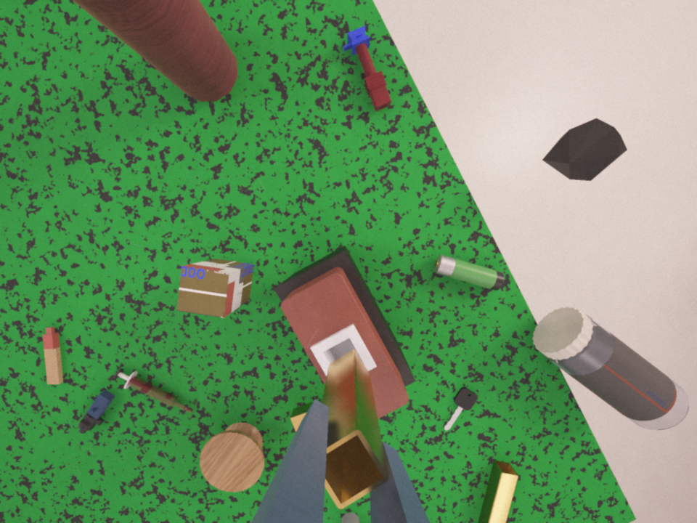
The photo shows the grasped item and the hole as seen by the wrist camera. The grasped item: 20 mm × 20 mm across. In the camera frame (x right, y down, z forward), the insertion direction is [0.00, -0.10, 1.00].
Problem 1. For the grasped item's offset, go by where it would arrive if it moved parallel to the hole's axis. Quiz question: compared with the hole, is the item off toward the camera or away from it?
Away from it
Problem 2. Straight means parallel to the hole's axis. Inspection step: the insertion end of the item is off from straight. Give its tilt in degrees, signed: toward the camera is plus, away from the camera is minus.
-6°
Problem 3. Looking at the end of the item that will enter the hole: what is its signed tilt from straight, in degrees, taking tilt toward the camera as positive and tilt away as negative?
-6°
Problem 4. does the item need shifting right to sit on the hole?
no
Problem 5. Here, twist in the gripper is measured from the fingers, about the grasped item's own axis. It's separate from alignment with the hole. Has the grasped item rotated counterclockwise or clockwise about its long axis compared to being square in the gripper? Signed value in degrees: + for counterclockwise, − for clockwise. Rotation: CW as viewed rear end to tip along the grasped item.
-26
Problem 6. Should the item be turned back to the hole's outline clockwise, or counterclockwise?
clockwise
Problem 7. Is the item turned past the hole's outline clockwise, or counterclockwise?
counterclockwise
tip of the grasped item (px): (349, 370)
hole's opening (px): (343, 357)
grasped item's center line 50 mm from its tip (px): (349, 406)
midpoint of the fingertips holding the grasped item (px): (349, 432)
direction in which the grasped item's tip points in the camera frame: [0.00, 0.00, 1.00]
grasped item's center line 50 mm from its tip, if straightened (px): (349, 416)
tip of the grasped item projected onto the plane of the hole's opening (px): (349, 360)
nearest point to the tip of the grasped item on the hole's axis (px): (343, 367)
